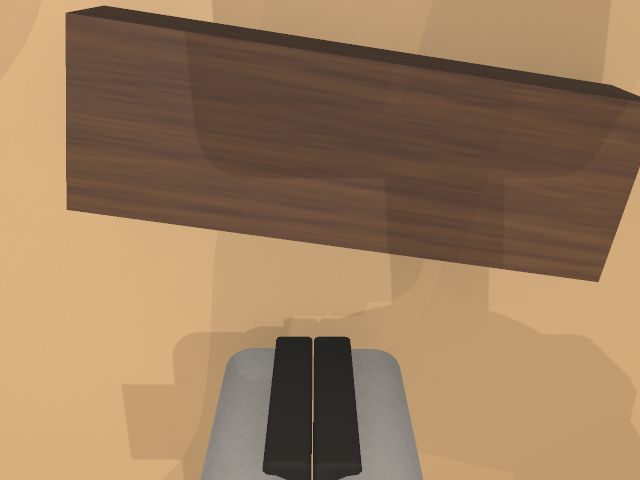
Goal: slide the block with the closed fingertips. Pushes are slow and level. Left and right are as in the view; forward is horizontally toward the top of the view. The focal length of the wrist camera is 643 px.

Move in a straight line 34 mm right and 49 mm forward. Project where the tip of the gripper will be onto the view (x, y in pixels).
[547, 76]

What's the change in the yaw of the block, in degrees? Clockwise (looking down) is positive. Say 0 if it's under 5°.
-41
